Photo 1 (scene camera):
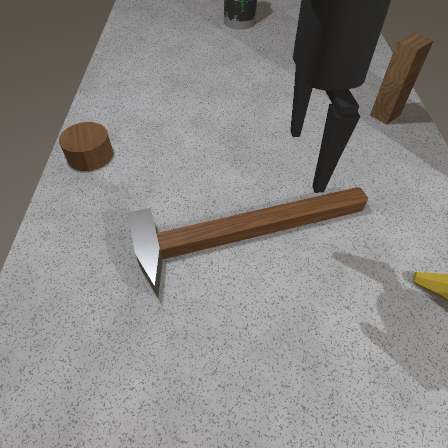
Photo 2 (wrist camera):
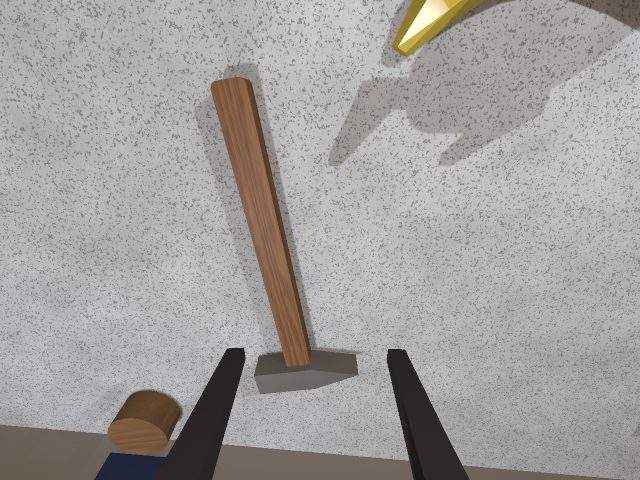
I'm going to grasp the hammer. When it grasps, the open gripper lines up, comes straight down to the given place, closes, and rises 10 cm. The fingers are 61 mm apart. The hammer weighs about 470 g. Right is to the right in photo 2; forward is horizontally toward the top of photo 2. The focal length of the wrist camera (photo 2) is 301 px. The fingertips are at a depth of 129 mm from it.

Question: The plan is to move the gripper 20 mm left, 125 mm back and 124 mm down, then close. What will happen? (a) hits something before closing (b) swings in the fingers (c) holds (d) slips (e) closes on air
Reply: c

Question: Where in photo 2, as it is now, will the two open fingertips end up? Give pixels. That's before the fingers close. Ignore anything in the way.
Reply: (268, 351) and (330, 352)

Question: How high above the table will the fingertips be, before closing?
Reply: 12 mm

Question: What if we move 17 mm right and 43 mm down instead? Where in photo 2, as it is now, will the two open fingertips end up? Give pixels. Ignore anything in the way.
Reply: (294, 293) and (403, 294)

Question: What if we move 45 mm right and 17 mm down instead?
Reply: (346, 326) and (474, 326)

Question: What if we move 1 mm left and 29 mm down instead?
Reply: (256, 310) and (374, 310)

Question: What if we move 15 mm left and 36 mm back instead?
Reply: (222, 408) and (349, 410)

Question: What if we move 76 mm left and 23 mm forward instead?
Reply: (49, 309) and (201, 310)

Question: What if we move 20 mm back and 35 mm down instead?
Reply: (262, 333) and (371, 333)

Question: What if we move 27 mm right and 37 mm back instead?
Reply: (310, 410) and (436, 411)

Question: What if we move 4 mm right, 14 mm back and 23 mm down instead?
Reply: (266, 338) and (384, 339)
